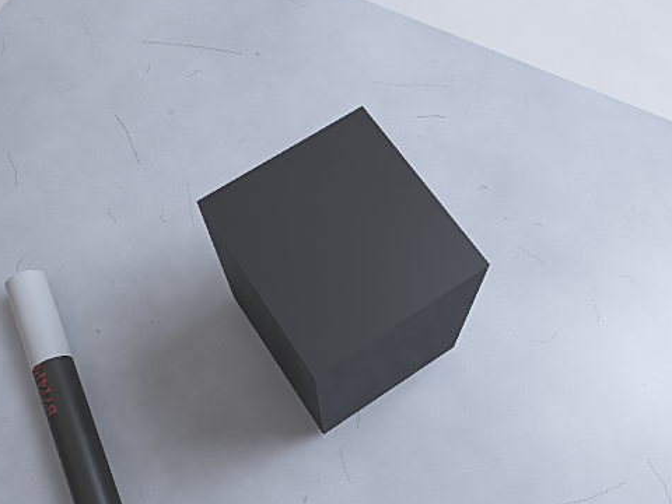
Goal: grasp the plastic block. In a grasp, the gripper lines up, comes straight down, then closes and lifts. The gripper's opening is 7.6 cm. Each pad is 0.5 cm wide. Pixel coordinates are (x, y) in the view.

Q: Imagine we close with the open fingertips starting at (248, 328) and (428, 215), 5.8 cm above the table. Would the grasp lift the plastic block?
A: Yes
